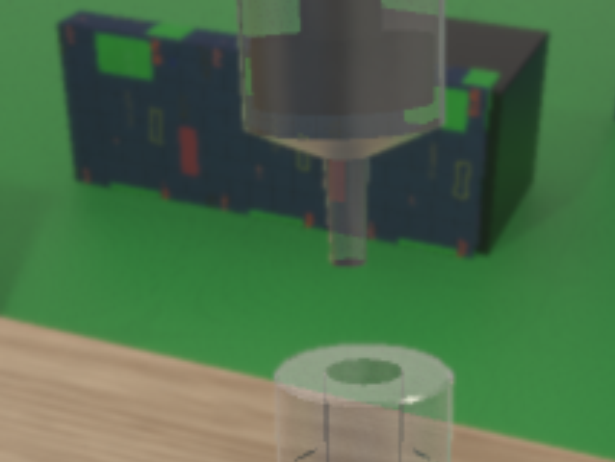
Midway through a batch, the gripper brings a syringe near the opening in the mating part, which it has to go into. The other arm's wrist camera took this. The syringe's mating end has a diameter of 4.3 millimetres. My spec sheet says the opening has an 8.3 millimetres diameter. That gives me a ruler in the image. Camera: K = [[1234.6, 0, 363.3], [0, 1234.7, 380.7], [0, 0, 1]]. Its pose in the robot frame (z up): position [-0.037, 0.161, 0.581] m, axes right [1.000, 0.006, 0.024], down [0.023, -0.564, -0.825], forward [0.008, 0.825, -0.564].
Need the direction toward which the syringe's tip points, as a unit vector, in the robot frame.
[0.05, -0.25, -0.97]
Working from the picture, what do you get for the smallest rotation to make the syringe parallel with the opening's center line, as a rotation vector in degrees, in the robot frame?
[0, 2, 0]
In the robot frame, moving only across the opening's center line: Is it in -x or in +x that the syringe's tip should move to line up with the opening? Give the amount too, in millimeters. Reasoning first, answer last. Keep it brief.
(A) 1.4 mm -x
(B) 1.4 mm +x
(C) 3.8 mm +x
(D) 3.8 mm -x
Move right ≈ 1.5 mm, along [1.00, 0.01, 0.02]
Move away from the camera ≈ 5.2 mm, along [-0.01, 0.97, -0.25]
x: 1.5 × 1.0 + 5.2 × -0.01 = 1.4 mm
So: B
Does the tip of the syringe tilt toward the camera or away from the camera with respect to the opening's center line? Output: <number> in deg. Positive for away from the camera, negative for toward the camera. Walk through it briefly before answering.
If it were straight, the syringe would be seen about 75° from end-on
It's seen about 76° from end-on
Its back end leans 76 - 75 = 1° away from the camera, so its tip points toward the camera
So: -1
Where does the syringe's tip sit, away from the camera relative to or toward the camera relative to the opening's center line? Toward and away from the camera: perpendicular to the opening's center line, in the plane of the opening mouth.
toward
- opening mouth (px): (363, 371)
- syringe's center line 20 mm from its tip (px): (341, 52)
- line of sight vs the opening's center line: 70 degrees
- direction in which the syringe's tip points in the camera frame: [0.03, 0.94, 0.34]
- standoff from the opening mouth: 13.1 mm
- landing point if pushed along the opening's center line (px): (349, 388)
